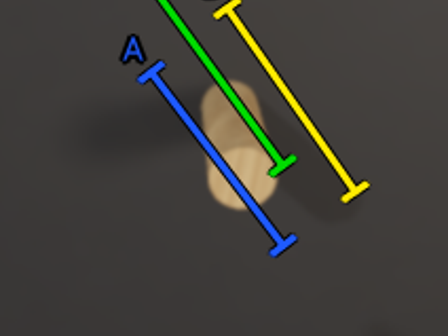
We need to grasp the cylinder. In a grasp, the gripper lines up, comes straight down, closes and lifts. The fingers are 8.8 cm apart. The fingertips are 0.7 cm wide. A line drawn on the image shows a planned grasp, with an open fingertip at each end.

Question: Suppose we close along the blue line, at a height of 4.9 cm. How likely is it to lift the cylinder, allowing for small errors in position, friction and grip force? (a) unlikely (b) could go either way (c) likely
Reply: c
